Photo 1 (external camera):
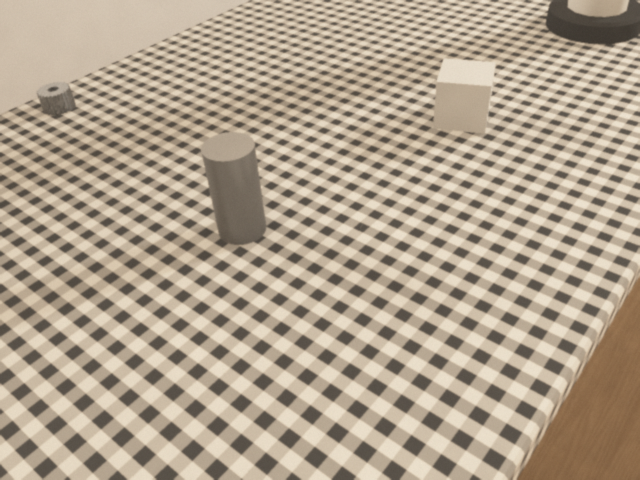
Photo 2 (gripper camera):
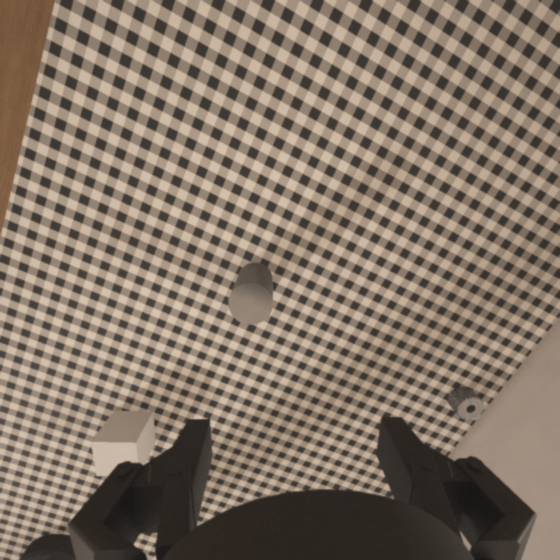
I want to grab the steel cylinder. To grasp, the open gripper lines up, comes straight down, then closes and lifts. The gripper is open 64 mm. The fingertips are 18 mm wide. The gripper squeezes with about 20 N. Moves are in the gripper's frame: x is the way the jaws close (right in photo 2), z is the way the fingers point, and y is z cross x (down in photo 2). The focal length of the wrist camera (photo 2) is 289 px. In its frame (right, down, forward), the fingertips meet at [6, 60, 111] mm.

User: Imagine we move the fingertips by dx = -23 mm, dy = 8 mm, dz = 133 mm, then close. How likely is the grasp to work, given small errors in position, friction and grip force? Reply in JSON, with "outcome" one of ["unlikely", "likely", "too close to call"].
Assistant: {"outcome": "unlikely"}

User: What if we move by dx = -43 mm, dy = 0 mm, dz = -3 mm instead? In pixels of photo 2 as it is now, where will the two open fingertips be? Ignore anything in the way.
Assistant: [93, 445] and [268, 443]

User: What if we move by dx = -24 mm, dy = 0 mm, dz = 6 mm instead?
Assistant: [153, 427] and [314, 425]

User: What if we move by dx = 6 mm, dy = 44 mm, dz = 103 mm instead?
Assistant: [248, 376] and [332, 376]

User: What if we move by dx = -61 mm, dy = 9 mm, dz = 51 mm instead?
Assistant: [118, 377] and [235, 376]
